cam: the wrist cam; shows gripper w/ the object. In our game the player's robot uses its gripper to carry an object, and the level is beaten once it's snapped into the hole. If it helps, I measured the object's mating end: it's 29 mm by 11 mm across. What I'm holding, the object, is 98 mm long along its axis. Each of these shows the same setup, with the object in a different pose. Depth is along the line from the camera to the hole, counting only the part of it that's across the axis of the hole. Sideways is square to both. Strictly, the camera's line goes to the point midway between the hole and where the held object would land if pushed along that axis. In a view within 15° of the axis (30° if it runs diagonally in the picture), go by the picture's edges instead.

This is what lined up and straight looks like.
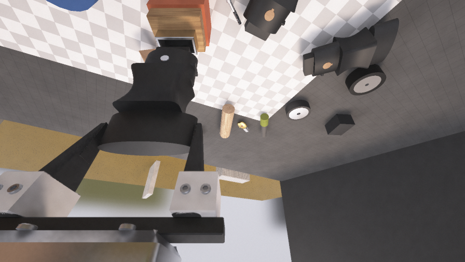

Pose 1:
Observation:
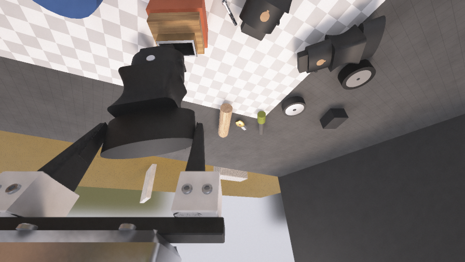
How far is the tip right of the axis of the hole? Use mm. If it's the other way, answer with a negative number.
-14.4
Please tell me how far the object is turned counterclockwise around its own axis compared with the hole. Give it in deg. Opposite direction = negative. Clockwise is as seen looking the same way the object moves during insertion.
3.5
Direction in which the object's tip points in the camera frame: [-0.16, -0.85, 0.50]

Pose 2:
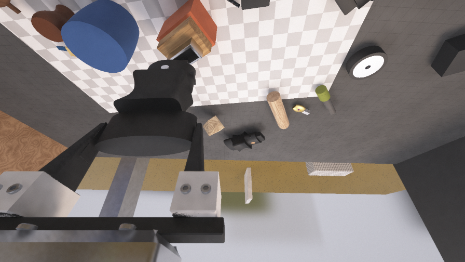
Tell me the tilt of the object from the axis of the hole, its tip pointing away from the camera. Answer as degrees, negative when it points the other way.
9.4
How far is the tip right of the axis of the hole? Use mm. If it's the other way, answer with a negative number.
-7.2
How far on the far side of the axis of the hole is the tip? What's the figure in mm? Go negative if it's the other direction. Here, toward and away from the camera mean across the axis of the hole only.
-1.5
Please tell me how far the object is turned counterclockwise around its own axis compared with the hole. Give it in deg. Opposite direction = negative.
-32.3
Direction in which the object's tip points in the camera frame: [-0.05, -0.76, 0.65]

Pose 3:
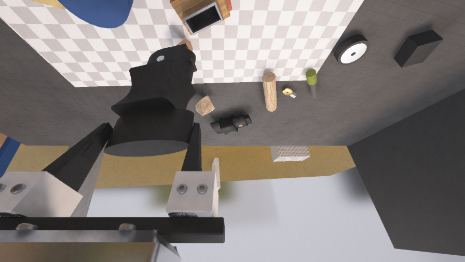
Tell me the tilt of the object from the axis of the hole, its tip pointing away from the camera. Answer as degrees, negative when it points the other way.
1.3
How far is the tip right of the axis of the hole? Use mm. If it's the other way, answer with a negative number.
-24.8
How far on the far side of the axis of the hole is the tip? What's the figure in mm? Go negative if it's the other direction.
17.7
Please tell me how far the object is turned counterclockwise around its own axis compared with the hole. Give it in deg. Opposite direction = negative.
-8.6
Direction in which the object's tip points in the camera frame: [0.00, -0.85, 0.52]

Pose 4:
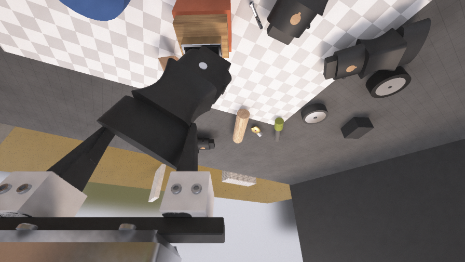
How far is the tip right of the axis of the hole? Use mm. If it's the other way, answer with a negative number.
13.1
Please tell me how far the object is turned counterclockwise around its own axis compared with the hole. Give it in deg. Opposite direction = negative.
-20.5
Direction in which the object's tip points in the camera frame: [0.44, -0.76, 0.48]
